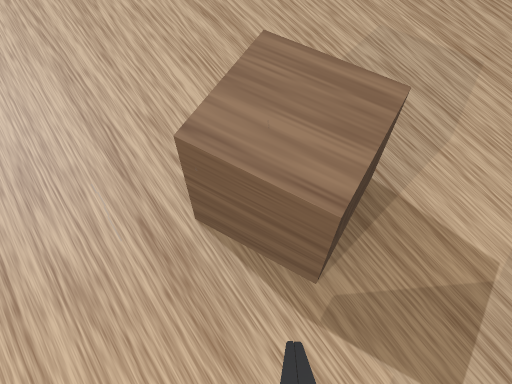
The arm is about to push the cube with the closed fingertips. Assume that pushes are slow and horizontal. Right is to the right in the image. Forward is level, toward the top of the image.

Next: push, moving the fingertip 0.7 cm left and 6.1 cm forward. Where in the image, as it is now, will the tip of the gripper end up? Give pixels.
(264, 163)

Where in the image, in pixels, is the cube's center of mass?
(290, 160)

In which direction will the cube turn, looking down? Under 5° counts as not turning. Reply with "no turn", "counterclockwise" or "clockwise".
clockwise
